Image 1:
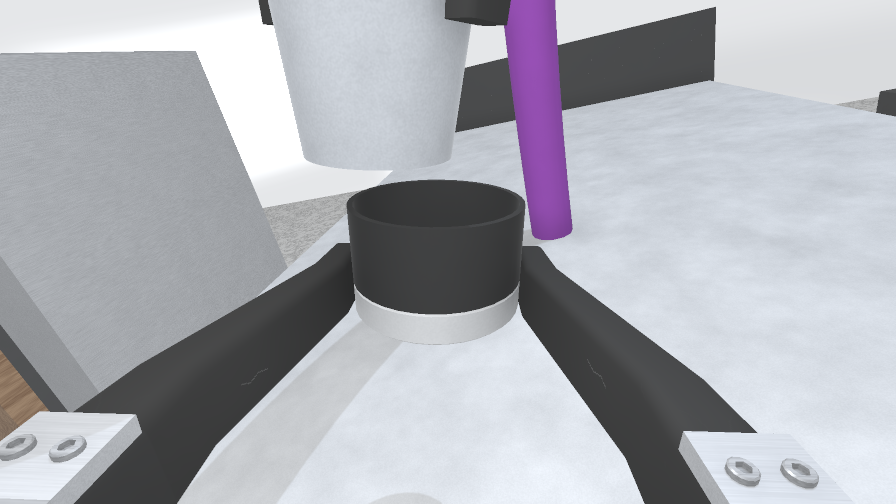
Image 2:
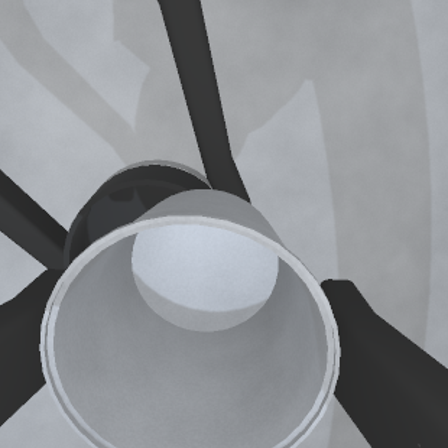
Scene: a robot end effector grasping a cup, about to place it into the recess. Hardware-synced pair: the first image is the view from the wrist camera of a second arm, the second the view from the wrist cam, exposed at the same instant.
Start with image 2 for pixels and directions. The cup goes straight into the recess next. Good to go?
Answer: No. Shift the cup 18.4 mm left and 9.5 mm away from the camera. Then push it straight in.

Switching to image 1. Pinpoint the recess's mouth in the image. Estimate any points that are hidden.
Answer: (436, 199)

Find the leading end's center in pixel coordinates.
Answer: (379, 154)

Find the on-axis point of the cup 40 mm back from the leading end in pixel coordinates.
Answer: (374, 23)

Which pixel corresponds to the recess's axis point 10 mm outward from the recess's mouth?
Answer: (436, 171)

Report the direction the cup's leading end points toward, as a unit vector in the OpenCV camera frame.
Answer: [-0.03, 0.91, 0.40]

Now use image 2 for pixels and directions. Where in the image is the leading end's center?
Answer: (204, 264)

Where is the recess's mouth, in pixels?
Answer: (149, 265)

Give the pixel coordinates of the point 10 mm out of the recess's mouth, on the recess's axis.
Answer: (146, 275)

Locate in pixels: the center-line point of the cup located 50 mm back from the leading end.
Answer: (194, 329)

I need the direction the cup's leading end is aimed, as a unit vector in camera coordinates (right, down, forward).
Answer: [0.04, -0.37, 0.93]

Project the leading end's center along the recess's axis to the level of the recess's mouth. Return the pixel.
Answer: (205, 250)

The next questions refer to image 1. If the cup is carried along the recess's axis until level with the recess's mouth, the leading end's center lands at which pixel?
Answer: (381, 195)

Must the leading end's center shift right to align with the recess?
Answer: Yes

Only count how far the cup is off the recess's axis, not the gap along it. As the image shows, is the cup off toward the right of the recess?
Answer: No
